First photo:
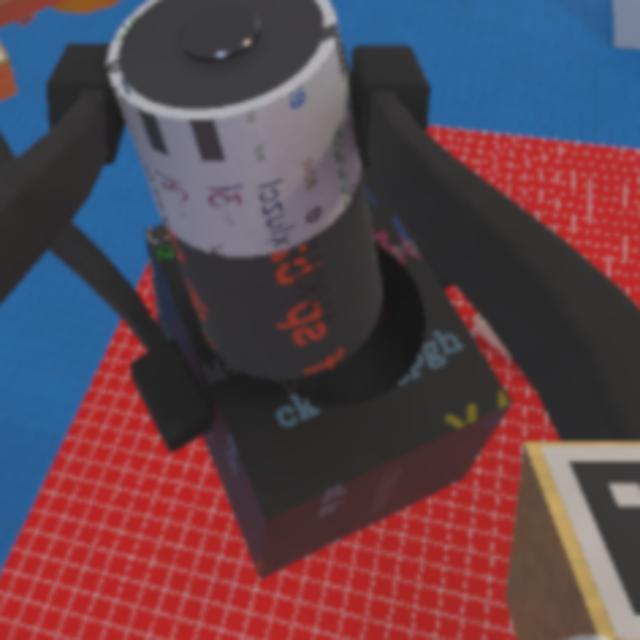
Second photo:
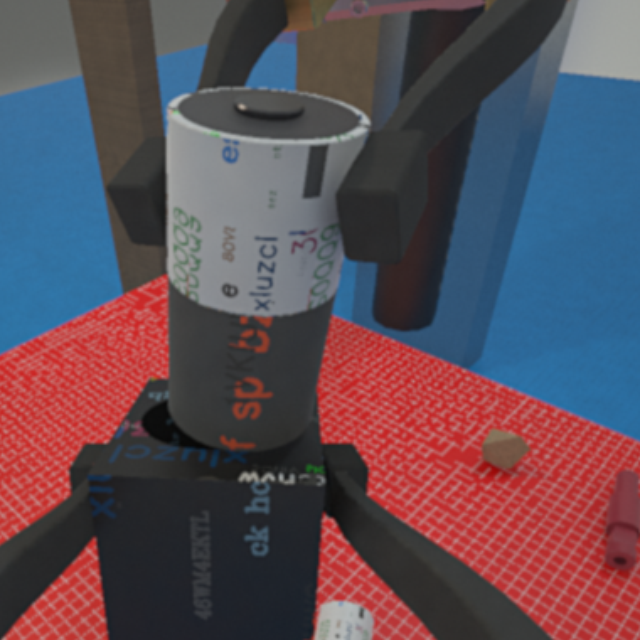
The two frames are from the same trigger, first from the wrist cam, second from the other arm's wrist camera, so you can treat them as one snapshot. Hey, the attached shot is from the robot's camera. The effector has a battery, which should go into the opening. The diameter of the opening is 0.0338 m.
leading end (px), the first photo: (290, 298)
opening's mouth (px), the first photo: (332, 312)
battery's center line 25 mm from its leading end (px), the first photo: (265, 205)
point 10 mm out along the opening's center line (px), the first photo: (337, 288)
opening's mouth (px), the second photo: (211, 418)
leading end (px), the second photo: (240, 403)
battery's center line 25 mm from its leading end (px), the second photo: (249, 307)
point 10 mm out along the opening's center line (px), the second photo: (210, 378)
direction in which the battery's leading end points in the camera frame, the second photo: [-0.05, 0.74, 0.67]
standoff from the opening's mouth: 5.5 mm
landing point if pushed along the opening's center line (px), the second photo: (240, 425)
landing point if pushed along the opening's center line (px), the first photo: (288, 311)
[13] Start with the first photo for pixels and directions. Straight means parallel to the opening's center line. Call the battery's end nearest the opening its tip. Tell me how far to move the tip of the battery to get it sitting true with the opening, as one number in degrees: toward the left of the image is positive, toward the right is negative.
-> 13°
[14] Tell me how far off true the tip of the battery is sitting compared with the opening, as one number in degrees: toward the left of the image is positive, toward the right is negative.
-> -13°
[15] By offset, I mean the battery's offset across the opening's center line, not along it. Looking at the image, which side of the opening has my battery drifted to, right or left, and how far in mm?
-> Left, 8.0 mm
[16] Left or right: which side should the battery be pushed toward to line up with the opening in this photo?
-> right
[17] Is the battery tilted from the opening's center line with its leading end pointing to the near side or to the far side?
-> near side
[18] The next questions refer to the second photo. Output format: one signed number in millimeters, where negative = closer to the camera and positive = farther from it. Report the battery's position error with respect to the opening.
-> -4.3
